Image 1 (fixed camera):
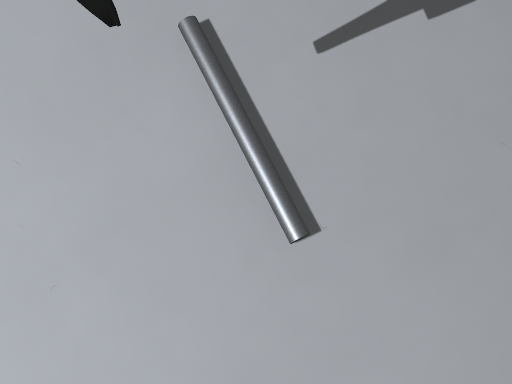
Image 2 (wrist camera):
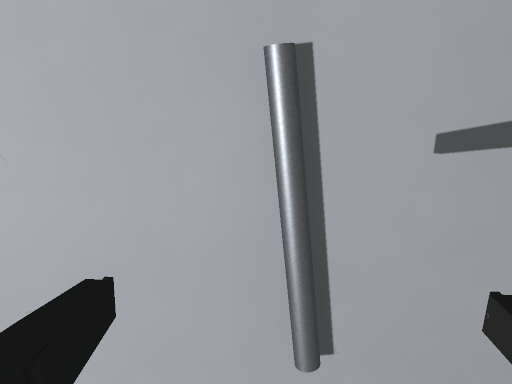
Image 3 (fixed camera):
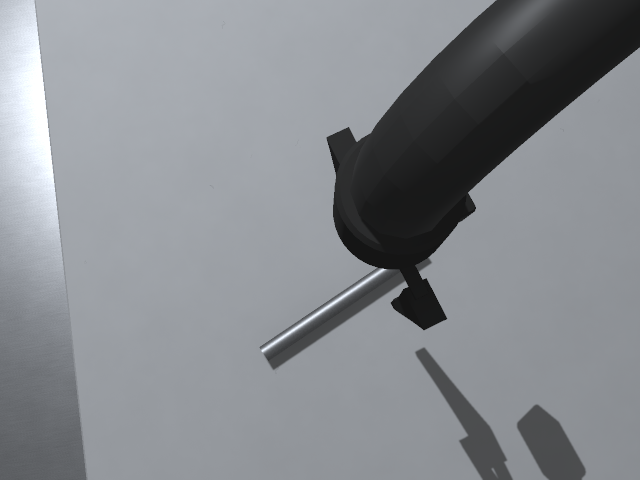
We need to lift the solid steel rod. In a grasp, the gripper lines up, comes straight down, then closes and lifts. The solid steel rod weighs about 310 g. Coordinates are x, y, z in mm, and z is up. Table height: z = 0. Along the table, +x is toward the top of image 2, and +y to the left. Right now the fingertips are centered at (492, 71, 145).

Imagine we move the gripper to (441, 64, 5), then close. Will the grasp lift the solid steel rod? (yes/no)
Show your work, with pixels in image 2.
Open fingertips: (218, 253) and (357, 258)
Their height above the table: 5 mm
Way in: clear.
The fingers overlap it by 11 mm from their tips.
Width at the pads: 17 mm
Once gripped, the pads press on it about 5° from head-on.
Weight: about 310 g
Center of mass: (294, 221), 23 mm horizontally from the middle of where it's gripped
The pads can hold that.
Answer: yes
